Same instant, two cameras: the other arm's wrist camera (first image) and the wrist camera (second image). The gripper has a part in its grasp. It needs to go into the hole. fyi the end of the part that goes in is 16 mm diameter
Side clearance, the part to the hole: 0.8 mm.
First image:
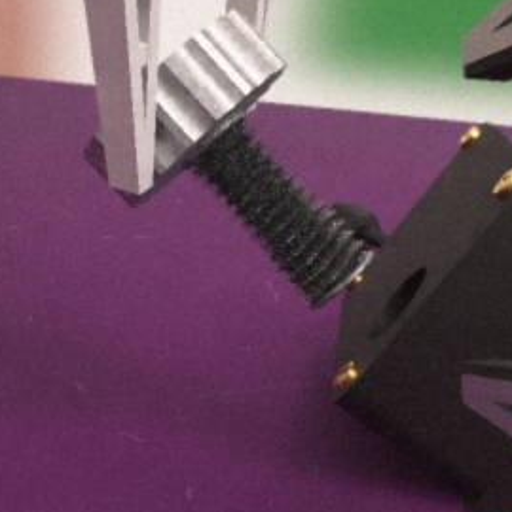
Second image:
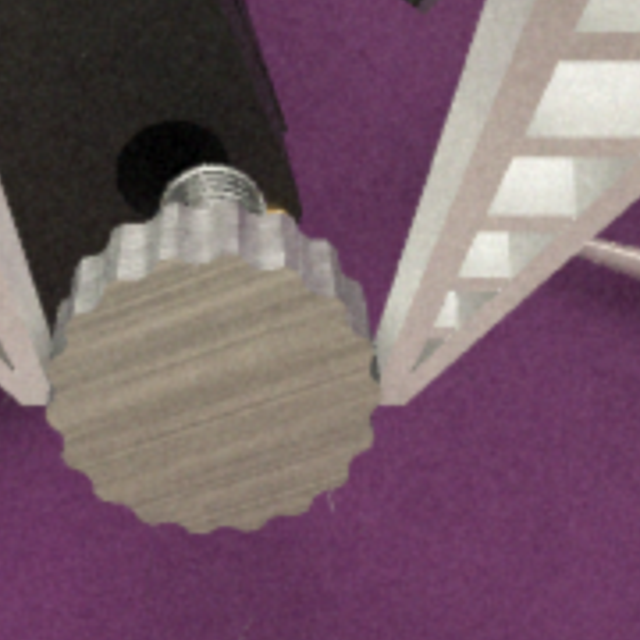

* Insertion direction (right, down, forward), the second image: [-0.11, -0.74, 0.67]
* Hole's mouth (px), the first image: (396, 303)

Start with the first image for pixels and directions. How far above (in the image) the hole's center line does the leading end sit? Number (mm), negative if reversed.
-2.8

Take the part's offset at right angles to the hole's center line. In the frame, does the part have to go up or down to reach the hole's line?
It has to go up in the frame.
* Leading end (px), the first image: (343, 282)
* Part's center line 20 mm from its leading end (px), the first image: (269, 203)
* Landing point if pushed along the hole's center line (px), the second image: (205, 171)

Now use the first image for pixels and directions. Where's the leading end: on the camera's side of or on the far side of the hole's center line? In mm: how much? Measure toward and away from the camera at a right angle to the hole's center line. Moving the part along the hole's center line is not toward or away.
Camera's side, 4.0 mm

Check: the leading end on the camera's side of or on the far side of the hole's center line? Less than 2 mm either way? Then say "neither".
Camera's side

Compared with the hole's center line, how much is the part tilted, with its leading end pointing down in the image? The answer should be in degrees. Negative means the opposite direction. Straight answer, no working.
11
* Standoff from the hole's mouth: 11.1 mm
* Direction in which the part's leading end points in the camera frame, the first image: [0.68, 0.73, 0.06]
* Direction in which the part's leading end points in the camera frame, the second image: [0.00, -0.63, 0.78]
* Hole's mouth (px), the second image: (173, 172)
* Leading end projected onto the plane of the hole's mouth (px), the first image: (391, 318)
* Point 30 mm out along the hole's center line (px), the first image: (269, 209)
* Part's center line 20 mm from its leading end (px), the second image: (213, 281)
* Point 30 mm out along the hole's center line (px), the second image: (191, 297)
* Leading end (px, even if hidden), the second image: (213, 213)

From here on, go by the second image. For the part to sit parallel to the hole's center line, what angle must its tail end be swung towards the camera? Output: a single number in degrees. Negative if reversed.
-10

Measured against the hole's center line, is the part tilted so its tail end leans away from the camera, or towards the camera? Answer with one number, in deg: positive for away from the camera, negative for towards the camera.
-10
